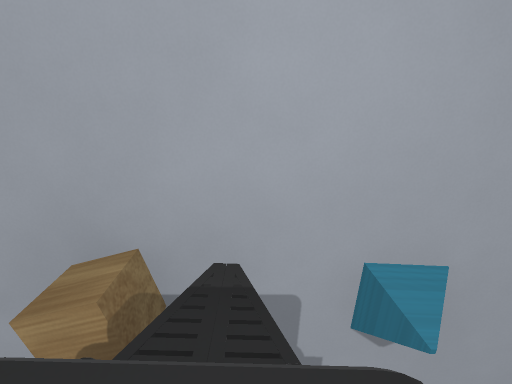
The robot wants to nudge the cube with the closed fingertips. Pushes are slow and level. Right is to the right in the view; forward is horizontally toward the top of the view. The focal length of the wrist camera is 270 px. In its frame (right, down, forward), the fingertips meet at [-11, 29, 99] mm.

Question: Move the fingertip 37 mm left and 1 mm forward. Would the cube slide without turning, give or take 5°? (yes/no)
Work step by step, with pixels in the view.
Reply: The push goes from [226, 271] to [125, 268].
In the view, it goes mostly left.
The center of mass is at [101, 313]. Projected to the push's height, it's at [112, 297].
The push's line passes above the center of mass.
Pushing left, above the center of mass, turns it counterclockwise.
Answer: no
